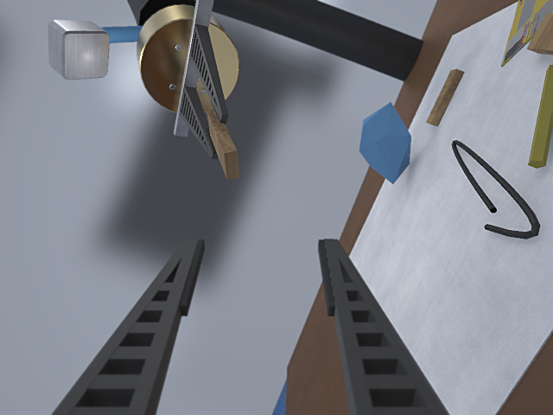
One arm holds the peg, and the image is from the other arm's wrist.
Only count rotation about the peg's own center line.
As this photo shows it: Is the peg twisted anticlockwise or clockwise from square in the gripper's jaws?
Anticlockwise
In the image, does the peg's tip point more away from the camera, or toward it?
Toward
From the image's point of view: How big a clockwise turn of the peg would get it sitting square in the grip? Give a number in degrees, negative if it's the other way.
18.5
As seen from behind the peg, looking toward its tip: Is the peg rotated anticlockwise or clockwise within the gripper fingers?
Clockwise
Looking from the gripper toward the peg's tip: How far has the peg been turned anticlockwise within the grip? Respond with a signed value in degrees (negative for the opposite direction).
-18.5
